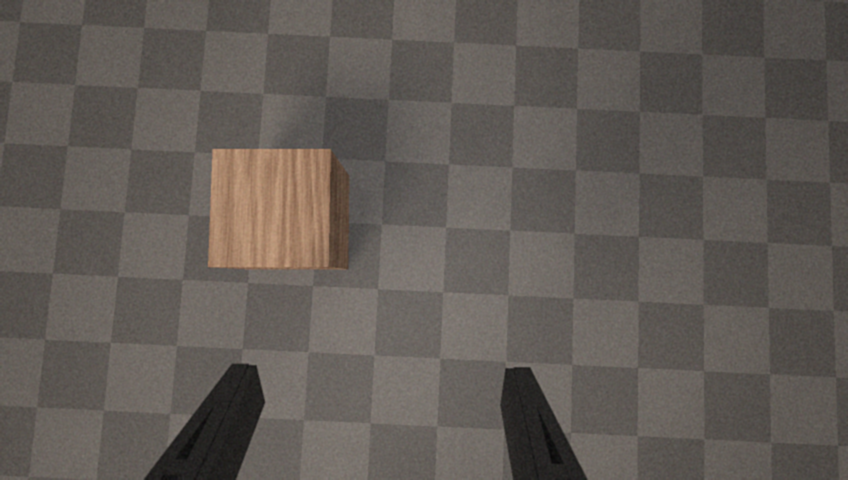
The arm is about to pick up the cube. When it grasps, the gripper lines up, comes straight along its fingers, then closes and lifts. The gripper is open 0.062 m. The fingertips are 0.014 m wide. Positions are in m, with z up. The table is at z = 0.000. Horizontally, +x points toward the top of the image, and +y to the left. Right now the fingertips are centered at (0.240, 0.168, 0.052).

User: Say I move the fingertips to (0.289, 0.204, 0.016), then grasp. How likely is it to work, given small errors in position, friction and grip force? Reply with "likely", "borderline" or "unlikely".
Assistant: likely

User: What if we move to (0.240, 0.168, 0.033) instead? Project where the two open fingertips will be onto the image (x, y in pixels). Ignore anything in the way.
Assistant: (284, 368) and (491, 371)

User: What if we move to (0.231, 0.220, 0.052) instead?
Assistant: (57, 418) and (300, 421)
